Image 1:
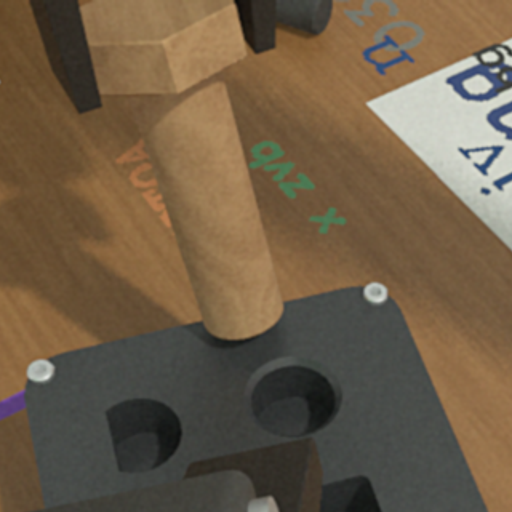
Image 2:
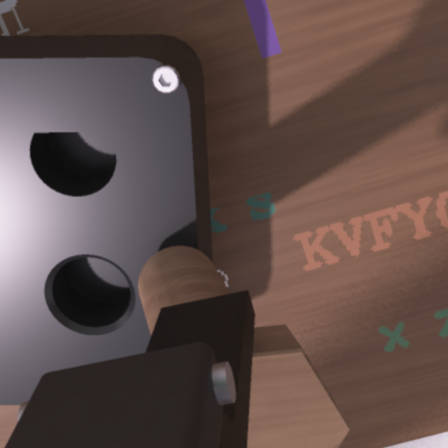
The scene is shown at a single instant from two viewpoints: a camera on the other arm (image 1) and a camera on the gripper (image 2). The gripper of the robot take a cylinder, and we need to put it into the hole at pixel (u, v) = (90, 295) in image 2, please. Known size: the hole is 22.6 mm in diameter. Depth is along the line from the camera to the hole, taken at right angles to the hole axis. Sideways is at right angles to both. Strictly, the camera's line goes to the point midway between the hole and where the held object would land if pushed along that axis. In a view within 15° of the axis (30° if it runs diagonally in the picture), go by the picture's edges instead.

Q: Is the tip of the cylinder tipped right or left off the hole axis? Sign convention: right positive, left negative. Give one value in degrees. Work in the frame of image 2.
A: -11.8

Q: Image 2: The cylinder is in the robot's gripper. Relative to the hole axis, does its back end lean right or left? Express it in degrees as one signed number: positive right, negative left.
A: +11.8

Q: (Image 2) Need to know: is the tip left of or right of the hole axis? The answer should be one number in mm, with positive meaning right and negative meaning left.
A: +21.7

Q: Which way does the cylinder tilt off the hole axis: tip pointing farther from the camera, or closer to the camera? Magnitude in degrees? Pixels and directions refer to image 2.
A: 11.7° farther

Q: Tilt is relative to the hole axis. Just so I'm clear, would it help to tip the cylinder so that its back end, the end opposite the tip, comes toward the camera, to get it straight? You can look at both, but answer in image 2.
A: No

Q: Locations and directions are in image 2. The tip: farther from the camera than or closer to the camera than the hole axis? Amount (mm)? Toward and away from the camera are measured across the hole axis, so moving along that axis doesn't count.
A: 16.3 mm closer

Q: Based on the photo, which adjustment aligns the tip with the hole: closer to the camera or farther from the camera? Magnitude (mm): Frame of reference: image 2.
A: 16.3 mm farther
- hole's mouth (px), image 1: (293, 396)
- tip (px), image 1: (243, 312)
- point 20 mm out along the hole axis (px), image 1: (290, 350)
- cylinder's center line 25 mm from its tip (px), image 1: (220, 236)
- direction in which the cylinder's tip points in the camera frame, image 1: [0.14, 0.71, 0.69]
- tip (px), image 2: (178, 283)
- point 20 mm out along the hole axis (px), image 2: (73, 330)
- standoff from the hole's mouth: 5.8 mm
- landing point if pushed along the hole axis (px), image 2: (180, 274)
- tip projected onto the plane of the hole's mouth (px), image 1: (244, 326)

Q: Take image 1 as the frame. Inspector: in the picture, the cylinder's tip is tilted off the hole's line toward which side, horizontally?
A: Right

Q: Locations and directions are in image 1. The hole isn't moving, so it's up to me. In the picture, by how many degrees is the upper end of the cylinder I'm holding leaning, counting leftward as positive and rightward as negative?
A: 8.7°
